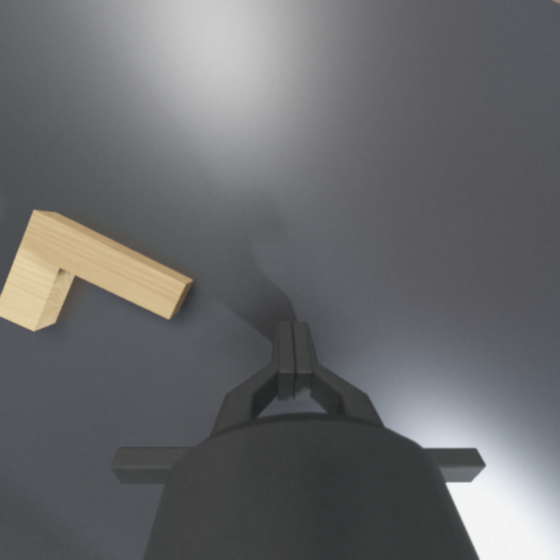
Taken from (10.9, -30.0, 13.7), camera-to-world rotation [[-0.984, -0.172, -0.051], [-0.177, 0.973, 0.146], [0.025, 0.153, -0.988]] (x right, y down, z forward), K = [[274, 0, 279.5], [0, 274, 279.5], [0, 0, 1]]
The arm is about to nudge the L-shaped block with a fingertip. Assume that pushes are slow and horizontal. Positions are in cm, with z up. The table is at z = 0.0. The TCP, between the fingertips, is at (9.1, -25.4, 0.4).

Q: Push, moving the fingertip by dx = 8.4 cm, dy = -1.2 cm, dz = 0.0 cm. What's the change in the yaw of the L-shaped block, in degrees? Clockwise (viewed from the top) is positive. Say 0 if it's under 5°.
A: 0
